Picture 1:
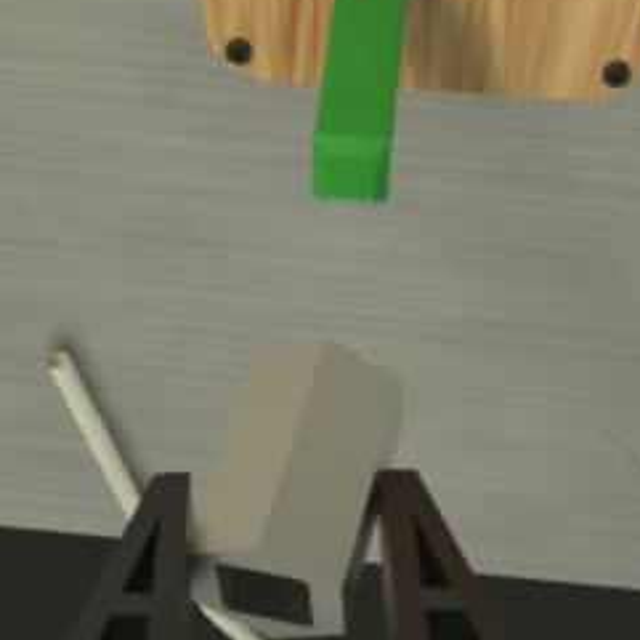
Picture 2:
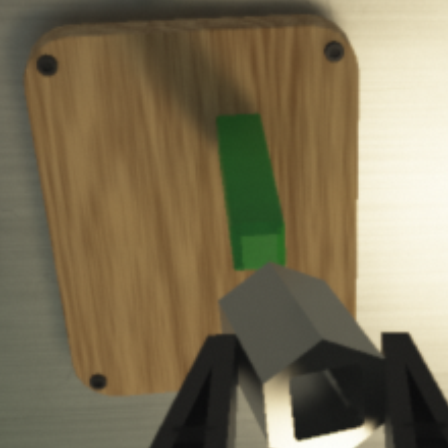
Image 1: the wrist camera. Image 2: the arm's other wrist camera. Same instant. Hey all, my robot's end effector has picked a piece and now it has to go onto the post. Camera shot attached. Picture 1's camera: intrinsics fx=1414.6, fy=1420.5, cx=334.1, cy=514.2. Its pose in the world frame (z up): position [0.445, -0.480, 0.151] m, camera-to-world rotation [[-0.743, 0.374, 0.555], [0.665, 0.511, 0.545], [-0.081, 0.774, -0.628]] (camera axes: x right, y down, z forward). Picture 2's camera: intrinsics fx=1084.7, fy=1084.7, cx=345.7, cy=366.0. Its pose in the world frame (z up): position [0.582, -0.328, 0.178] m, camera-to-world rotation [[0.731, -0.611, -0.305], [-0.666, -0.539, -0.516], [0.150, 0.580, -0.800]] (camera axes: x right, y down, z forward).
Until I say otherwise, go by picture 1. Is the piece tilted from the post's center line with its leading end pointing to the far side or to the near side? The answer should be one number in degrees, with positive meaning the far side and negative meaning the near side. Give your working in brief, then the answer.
If it were straight, the piece would be seen about 46° from end-on
It's seen about 55° from end-on
Its rear end leans 55 - 46 = 9° to the far side, so its leading end points to the near side
So: -9

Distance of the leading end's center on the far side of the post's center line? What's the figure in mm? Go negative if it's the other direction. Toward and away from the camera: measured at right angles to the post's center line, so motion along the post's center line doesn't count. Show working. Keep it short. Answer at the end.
Picture 1: leading end at (330, 390), post at (349, 177)
Picture 2: leading end at (274, 318), post at (259, 250)
Let g be the gap along the axis, d the offset away from picture 1's camera, and s the offset to the right in picture 1
s ≈ 0.6 mm
In picture 1 it looks 23.2 mm out along the axis: 0.61 g + 0.79 d = 23.2
In picture 2 it looks 10.3 mm out along the axis: 0.5 g - 0.85 d - 0.15 s = 10.3
Solving: g = 30.6 mm, d = 5.8 mm
So: 5.8

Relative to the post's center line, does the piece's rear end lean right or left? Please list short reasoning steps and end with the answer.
Leading end at (330, 390)
20 mm back along its center line: (282, 540)
If it were straight, that would be at (314, 530)
The difference has a component of 30.8 px left
At about 9.64 px/mm, that's 30.8 / 9.64 = 3.2 mm
Its rear end leans asin(3.2 / 20) = 9° that way, so its leading end points right
So: Left

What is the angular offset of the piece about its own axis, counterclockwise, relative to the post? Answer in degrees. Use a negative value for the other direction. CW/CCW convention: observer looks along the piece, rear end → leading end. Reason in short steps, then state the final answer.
Across its leading end, its midline runs from (259, 377) to (402, 403)
Matched to the post, that would run from (259, 376) to (402, 405)
So it's rolled about 2° counterclockwise
So: 2
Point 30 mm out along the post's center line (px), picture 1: (329, 350)
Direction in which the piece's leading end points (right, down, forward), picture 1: [0.25, -0.82, 0.51]
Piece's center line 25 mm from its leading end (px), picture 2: (323, 396)
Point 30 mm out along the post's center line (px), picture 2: (276, 346)
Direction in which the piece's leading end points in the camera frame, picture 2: [-0.31, -0.45, 0.84]
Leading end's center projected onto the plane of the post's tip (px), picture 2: (257, 222)
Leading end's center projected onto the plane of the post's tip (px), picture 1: (350, 214)

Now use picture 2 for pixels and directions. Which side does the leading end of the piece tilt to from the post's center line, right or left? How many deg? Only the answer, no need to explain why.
Left, 10°

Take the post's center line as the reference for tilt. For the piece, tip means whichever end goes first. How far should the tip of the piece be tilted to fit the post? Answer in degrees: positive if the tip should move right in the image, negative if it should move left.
+10°

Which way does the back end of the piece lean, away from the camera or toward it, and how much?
Toward the camera, 6 degrees.
